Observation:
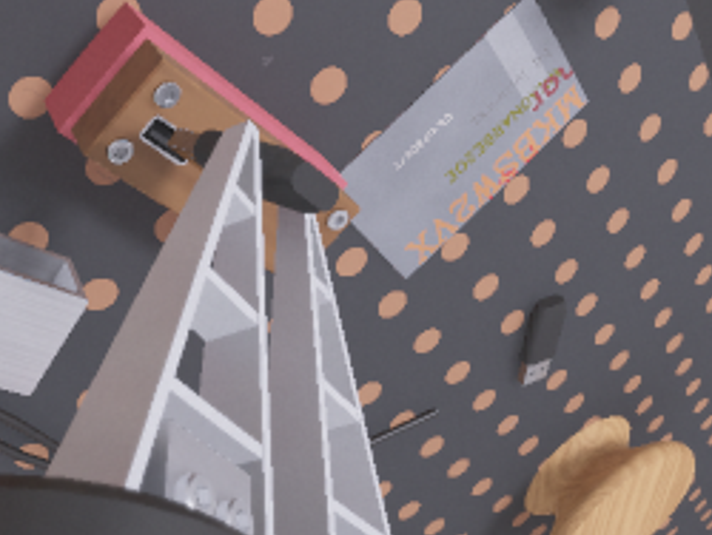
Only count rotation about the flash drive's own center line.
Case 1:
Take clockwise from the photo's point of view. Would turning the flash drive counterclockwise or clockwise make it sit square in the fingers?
clockwise
